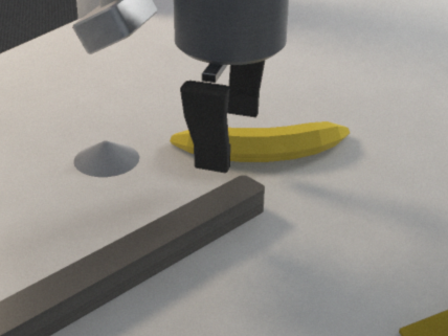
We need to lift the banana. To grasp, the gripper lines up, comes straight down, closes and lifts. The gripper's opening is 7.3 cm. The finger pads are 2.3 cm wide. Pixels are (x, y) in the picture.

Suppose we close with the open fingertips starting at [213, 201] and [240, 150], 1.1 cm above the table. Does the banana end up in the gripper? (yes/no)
no
